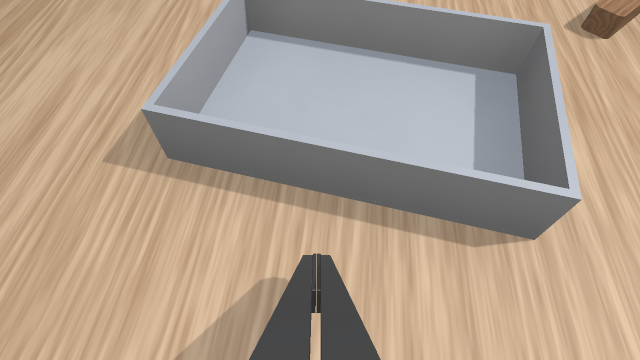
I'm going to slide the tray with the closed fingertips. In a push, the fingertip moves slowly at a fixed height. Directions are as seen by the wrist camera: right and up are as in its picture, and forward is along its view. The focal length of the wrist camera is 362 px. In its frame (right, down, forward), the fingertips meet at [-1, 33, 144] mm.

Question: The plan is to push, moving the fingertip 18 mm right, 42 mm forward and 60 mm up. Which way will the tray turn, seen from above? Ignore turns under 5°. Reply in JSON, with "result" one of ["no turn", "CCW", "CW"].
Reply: {"result": "no turn"}
